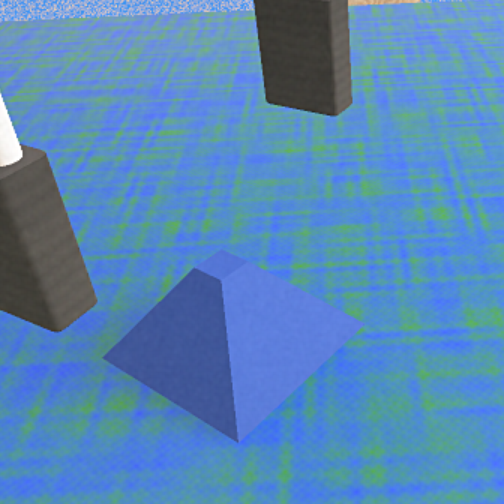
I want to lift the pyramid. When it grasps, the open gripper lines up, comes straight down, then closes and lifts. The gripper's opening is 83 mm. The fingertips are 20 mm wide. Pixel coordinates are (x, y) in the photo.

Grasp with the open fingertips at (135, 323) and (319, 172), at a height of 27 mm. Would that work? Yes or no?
No
